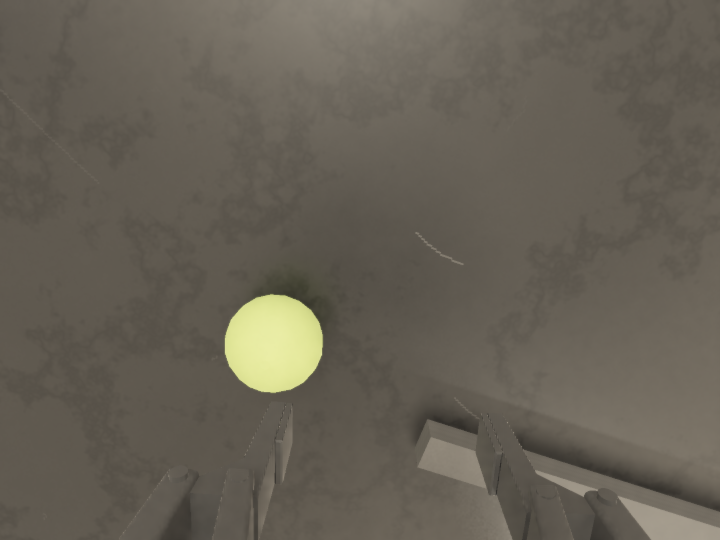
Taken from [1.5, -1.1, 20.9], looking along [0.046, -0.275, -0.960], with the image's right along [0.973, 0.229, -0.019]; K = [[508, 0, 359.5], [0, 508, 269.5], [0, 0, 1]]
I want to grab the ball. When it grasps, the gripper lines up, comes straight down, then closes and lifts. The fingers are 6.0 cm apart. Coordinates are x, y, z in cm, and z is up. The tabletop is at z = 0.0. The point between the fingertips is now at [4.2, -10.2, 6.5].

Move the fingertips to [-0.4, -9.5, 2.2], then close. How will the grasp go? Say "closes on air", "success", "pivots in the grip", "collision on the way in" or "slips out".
success
